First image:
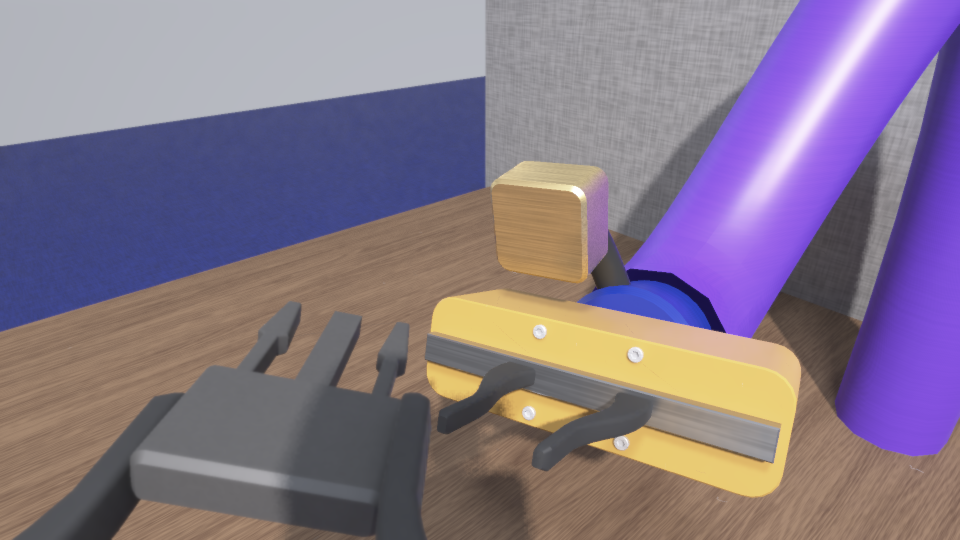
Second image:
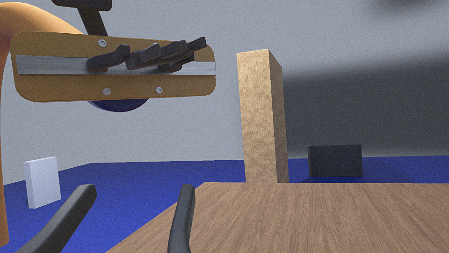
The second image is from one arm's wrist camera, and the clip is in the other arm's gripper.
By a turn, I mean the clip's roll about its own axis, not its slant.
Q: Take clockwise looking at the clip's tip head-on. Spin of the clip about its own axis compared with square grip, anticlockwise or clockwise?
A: Anticlockwise
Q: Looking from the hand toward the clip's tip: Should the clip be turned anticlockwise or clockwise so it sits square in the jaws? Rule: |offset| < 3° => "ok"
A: Anticlockwise
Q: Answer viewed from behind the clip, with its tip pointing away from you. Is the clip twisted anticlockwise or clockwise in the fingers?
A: Clockwise
